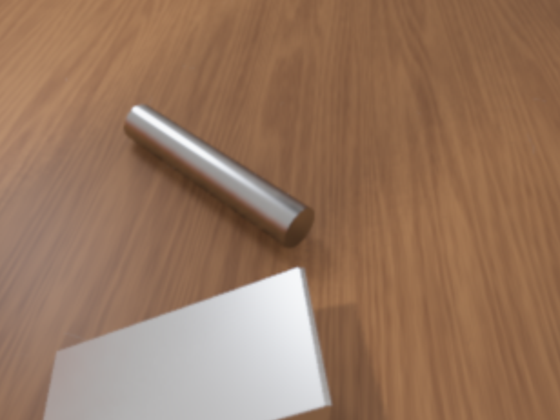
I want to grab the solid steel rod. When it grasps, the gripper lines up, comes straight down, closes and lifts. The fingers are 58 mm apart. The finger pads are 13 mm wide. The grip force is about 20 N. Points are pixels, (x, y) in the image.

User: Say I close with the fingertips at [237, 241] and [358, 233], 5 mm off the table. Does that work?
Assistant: No.
